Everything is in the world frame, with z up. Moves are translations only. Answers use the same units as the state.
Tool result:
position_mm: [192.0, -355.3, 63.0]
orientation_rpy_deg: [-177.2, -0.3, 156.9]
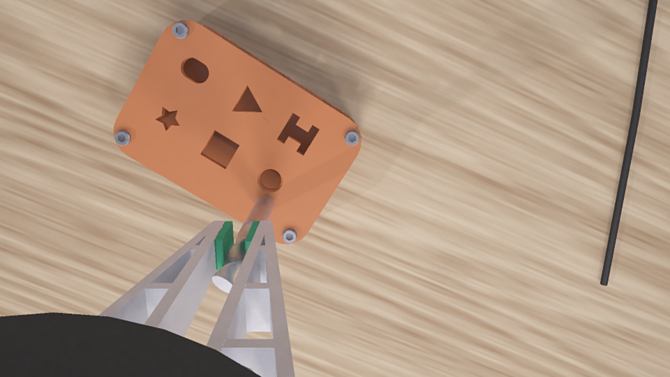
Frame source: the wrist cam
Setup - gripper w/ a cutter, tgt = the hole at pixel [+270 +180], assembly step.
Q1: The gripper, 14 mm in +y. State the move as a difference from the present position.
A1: [0.0, 14.0, 0.0]
